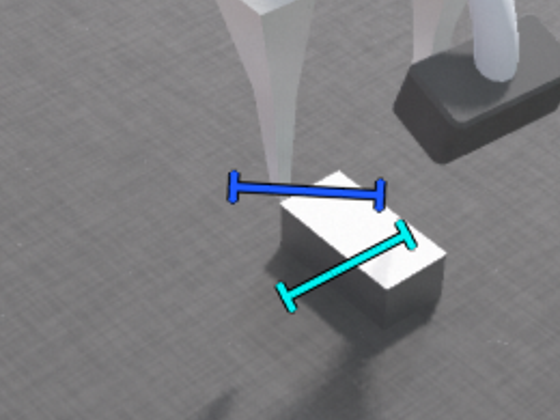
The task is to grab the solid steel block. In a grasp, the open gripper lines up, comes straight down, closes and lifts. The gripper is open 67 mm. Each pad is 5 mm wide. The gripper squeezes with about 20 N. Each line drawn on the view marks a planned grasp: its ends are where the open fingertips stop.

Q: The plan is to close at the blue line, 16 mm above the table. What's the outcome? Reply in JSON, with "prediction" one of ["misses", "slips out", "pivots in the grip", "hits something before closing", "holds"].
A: {"prediction": "slips out"}
